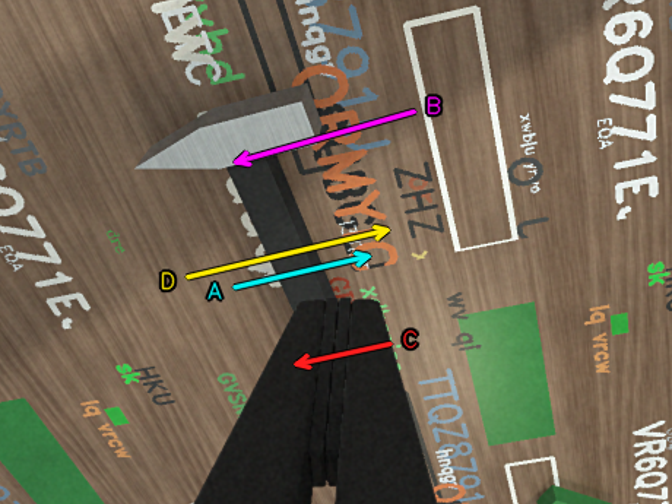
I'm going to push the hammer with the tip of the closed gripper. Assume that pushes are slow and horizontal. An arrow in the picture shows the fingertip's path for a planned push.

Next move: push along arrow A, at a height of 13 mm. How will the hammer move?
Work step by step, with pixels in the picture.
The push goes from (235, 287) to (368, 256).
In the picture, it goes mostly right.
The center of mass is at (251, 151).
The push's line passes below the center of mass.
Pushing right, below the center of mass, turns it counterclockwise.
Answer: It slides, and turns counterclockwise by about 35° (seen from above).
